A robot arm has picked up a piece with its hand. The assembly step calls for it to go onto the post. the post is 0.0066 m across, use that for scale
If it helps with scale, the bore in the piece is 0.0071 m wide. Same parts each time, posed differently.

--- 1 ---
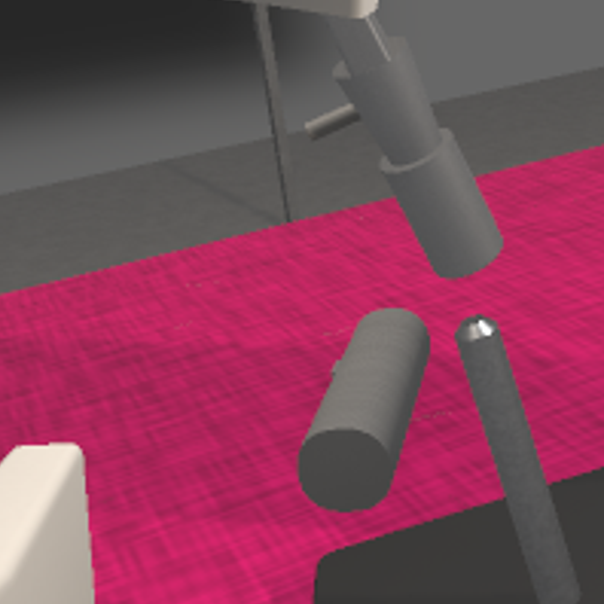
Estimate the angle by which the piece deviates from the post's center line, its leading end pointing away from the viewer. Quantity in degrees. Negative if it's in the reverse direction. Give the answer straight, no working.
10
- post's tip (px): (472, 320)
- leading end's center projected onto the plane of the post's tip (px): (487, 314)
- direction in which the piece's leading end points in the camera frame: [0.39, 0.82, 0.42]

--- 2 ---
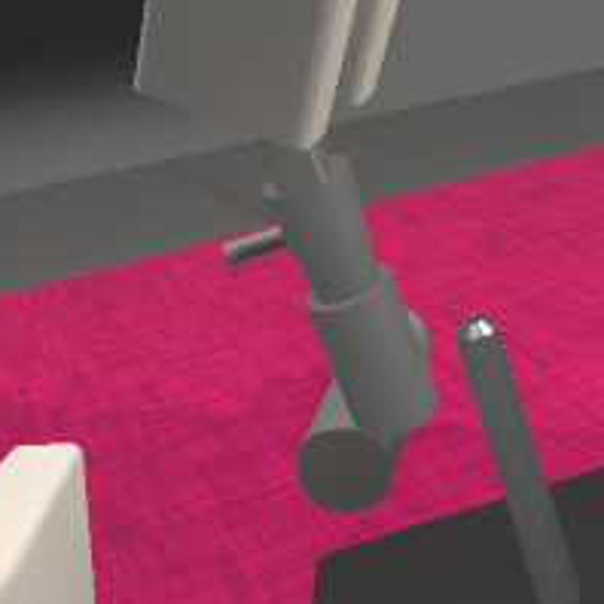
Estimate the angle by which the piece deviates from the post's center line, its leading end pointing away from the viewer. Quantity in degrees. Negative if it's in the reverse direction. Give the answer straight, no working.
5
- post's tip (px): (472, 320)
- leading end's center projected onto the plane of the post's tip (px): (399, 418)
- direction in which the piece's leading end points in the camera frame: [0.30, 0.90, 0.33]

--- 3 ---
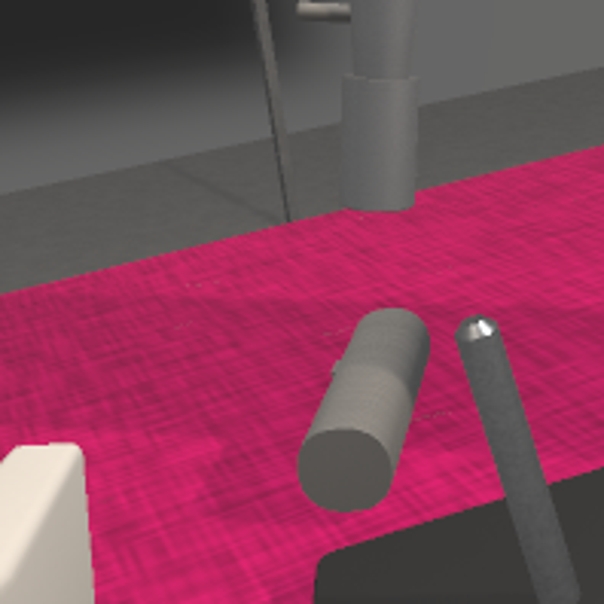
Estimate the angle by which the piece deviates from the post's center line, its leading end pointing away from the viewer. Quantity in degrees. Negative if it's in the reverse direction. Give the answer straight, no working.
-3
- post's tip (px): (472, 320)
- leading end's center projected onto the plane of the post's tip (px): (416, 326)
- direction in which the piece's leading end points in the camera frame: [-0.05, 0.99, 0.16]

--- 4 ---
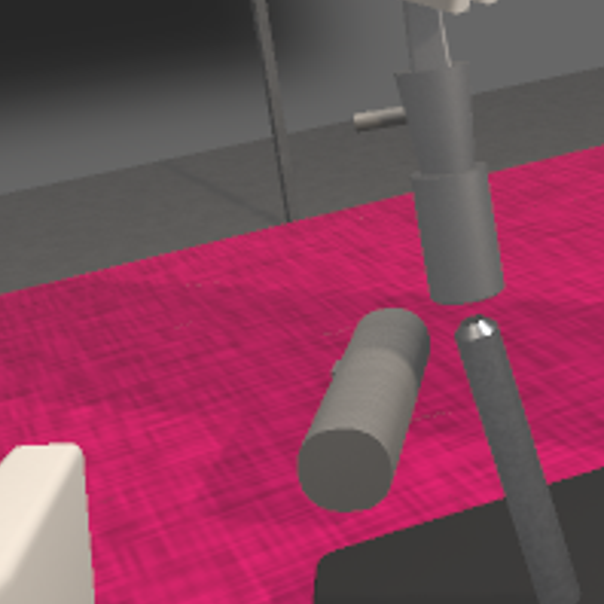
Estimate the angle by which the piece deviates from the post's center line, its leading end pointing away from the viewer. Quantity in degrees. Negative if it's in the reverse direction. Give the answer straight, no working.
-4
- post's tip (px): (472, 320)
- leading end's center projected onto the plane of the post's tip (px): (475, 316)
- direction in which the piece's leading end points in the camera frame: [0.15, 0.97, 0.17]
